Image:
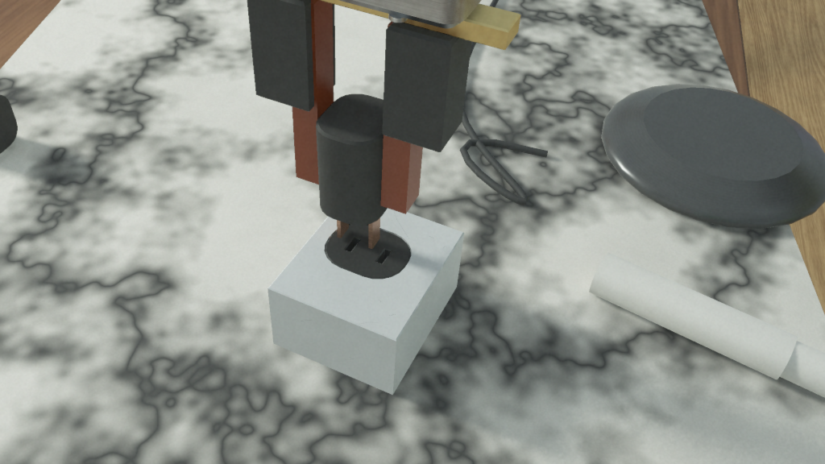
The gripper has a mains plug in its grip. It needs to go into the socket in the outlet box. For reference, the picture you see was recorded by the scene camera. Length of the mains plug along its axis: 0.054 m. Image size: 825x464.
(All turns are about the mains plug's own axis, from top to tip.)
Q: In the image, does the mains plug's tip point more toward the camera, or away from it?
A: Away
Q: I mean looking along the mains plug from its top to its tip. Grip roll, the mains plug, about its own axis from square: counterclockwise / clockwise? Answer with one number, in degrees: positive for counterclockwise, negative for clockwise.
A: 0
